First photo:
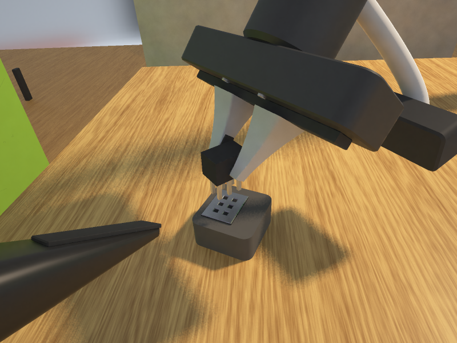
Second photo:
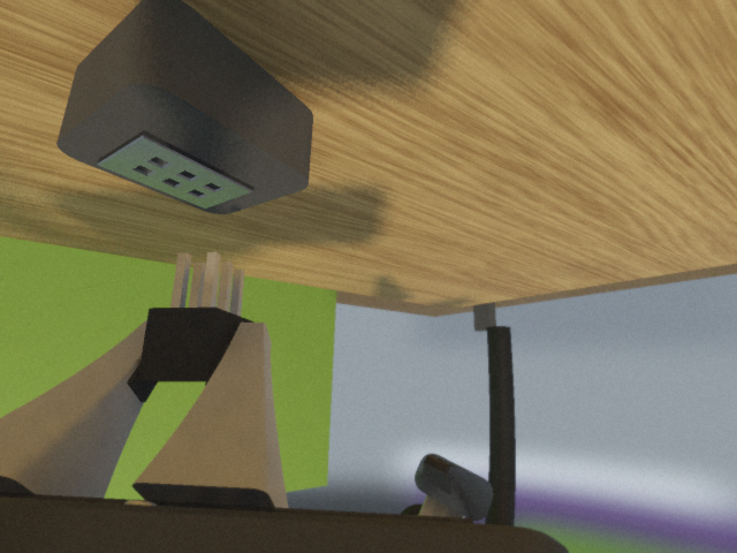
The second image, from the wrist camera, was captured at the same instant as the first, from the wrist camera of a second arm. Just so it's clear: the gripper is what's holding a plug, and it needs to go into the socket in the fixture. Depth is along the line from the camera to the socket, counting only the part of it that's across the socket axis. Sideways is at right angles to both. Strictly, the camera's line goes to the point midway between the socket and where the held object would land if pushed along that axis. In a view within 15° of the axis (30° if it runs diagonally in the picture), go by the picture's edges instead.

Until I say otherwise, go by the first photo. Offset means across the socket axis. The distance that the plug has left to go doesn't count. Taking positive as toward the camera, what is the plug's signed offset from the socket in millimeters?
+12 mm

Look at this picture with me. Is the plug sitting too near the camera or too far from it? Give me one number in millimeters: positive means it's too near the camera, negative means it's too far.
+12 mm

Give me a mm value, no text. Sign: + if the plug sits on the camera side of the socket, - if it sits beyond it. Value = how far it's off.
12

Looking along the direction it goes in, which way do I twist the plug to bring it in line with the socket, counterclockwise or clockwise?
Twist it 29° counterclockwise.

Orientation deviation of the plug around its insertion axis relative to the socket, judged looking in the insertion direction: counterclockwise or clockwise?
clockwise

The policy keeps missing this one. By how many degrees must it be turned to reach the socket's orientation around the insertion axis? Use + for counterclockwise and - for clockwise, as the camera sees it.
29°
